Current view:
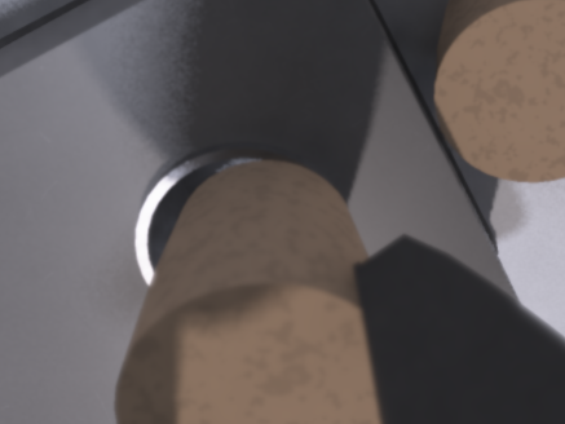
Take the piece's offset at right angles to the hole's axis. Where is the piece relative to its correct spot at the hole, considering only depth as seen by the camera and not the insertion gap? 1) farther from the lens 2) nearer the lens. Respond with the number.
2
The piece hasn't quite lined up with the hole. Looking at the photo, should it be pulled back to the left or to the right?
It should be pulled back to the left.
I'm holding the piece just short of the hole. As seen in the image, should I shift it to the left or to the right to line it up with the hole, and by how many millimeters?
To the left, 3.3 mm
